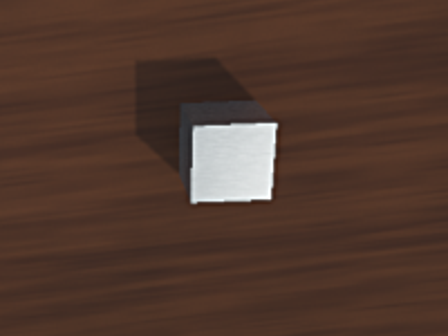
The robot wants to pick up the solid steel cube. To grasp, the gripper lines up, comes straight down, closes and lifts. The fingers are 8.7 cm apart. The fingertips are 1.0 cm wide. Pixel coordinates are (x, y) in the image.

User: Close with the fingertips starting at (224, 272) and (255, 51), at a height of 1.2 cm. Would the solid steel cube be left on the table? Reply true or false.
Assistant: false
